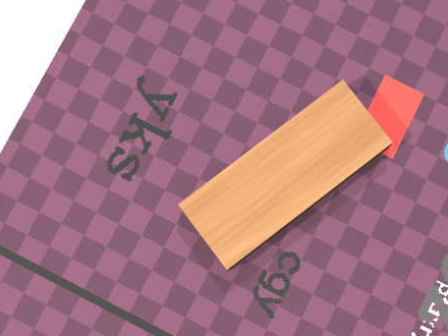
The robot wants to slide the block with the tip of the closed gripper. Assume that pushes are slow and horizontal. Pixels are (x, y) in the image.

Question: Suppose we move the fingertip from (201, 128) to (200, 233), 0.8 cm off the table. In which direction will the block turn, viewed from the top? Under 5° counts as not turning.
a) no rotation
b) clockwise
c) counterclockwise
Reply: c
